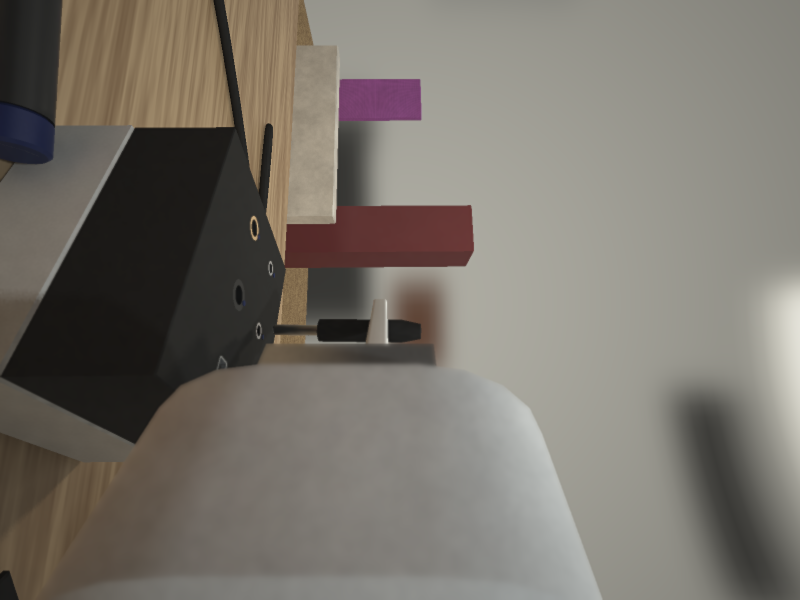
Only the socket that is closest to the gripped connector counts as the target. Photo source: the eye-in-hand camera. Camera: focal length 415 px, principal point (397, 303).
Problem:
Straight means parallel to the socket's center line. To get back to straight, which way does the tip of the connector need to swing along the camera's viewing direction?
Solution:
Toward the camera
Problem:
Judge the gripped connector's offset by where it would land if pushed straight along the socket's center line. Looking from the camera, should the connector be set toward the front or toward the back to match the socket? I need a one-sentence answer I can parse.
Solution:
It should be set toward the back.
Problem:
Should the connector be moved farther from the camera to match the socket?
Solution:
Yes
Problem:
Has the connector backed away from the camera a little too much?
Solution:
No
